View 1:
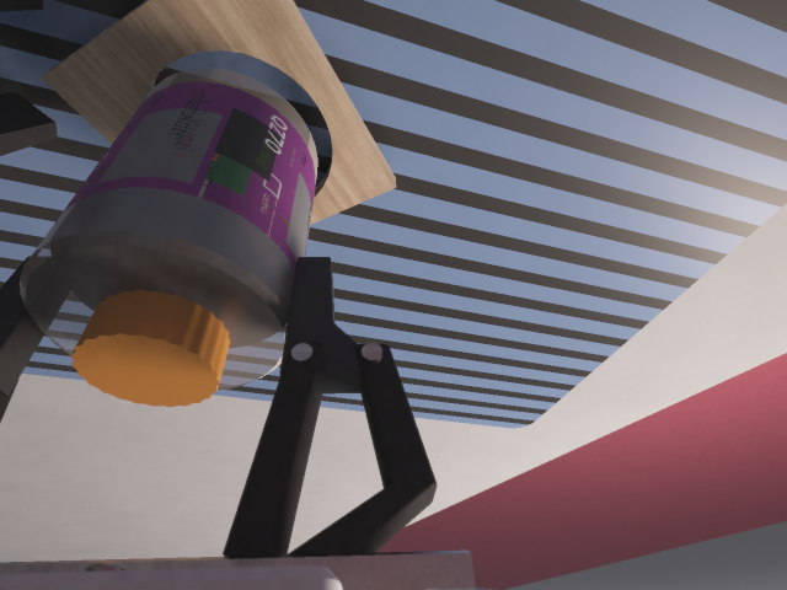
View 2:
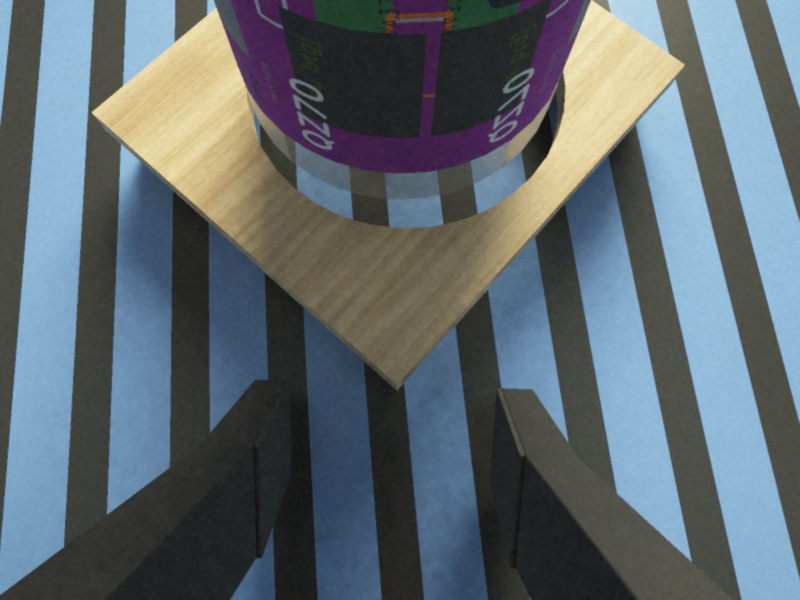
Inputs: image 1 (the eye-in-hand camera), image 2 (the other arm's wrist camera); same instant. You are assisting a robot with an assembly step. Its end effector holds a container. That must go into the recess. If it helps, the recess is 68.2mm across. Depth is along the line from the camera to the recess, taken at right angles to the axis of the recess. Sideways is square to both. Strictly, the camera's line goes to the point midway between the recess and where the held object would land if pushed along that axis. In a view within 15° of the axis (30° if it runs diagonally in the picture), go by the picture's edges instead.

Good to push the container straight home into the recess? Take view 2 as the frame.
Yes. It's lined up and straight, so guide it straight in.
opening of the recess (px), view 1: (241, 146)
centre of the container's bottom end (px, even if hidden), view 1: (232, 153)
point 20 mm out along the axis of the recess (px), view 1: (230, 176)
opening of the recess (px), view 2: (406, 81)
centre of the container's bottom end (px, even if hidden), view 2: (400, 64)
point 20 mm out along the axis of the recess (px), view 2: (408, 14)
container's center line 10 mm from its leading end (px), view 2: (400, 30)
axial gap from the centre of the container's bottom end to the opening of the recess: 8 mm
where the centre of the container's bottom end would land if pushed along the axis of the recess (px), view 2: (400, 88)
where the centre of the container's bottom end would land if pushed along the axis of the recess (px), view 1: (237, 141)
